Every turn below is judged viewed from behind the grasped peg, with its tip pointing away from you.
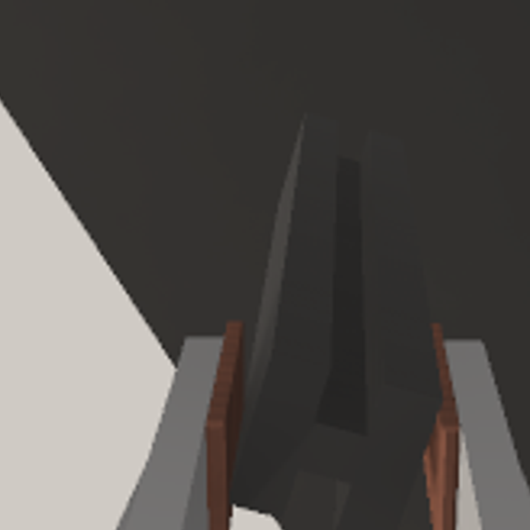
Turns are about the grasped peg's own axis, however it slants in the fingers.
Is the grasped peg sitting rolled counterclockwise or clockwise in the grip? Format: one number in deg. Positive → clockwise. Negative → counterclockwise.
15.8

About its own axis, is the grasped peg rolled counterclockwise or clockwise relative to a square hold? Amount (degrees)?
clockwise, 15.8°
